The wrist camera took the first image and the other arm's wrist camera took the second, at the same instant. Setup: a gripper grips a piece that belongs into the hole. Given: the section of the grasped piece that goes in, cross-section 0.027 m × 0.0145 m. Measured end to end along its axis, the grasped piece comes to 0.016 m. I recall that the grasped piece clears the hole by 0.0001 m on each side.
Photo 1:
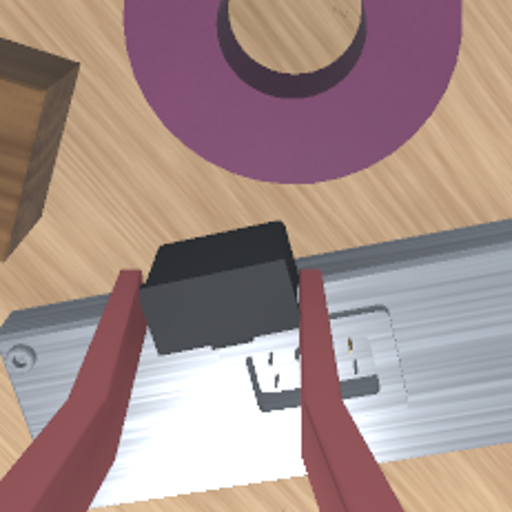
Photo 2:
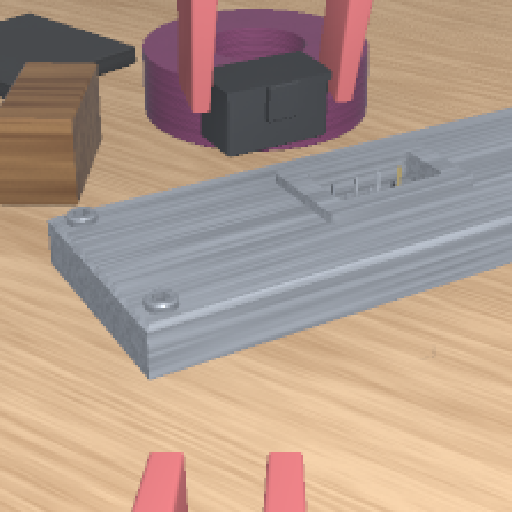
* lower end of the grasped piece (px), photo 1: (228, 262)
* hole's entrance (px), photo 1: (313, 375)
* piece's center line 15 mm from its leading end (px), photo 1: (220, 304)
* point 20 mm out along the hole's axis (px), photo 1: (312, 442)
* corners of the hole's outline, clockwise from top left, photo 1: (244, 356), (368, 335), (381, 393), (259, 413)
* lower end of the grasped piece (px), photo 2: (263, 134)
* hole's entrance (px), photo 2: (374, 174)
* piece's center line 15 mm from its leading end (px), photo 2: (265, 76)
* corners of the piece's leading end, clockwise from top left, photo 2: (198, 134), (295, 112), (327, 135), (228, 158)
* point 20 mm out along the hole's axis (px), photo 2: (378, 90)
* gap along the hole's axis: 1 mm
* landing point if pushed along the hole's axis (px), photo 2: (263, 136)
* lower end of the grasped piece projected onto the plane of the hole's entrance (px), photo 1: (229, 261)
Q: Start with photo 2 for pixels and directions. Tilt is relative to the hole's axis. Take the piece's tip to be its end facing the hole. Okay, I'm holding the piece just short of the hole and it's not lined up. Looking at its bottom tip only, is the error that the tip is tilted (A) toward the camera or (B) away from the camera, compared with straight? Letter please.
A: B
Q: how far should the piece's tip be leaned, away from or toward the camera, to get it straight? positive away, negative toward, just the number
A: -1.9°
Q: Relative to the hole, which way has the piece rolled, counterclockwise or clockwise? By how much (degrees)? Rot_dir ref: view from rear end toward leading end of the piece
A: counterclockwise, 1.0°
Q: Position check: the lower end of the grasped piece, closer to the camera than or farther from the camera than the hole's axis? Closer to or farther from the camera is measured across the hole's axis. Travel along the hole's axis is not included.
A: farther
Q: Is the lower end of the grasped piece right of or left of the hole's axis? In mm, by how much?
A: left, 26 mm
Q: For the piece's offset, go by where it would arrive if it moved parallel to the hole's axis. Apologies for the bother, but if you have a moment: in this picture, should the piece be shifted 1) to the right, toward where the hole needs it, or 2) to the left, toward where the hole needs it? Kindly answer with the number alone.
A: 1
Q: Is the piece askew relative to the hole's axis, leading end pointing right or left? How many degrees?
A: left, 1.7°
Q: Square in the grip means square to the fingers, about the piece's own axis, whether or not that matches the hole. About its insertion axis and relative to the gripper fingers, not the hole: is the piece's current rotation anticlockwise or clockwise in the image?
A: anticlockwise
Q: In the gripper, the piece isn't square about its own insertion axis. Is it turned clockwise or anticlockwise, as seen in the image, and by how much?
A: anticlockwise, 14.0°
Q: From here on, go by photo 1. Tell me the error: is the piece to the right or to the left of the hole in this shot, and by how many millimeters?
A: To the left, 20 millimeters
